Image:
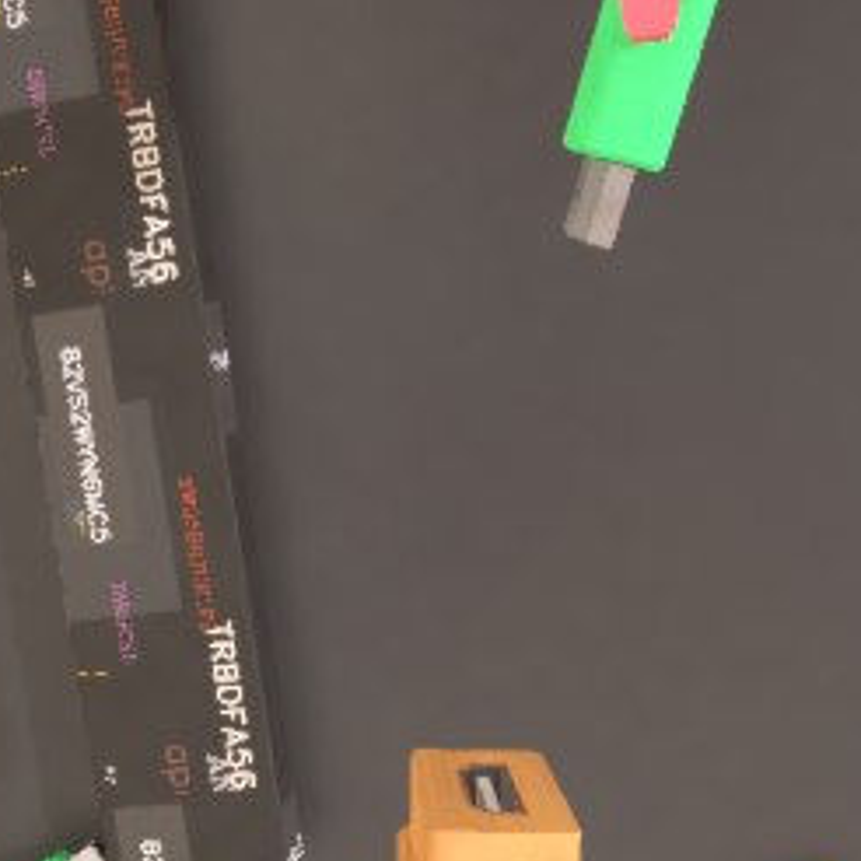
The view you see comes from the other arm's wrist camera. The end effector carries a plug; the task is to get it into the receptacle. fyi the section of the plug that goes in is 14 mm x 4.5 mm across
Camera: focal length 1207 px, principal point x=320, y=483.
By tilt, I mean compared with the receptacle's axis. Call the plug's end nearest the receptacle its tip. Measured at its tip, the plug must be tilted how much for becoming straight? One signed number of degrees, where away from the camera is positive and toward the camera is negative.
-11°
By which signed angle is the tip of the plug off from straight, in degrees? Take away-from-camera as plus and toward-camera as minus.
+11°
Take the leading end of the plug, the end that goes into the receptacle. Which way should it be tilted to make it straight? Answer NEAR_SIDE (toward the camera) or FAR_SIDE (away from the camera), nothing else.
NEAR_SIDE
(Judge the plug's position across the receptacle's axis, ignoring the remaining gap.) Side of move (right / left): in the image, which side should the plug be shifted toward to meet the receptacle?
Left
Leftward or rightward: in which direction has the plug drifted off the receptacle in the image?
Rightward
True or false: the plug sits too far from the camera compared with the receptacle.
True
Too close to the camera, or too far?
Too far.
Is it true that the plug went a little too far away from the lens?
Yes
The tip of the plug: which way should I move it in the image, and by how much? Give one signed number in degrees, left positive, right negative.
-14°
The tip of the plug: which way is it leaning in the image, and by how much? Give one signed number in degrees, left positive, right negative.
14°
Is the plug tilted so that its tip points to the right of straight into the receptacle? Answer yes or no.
no
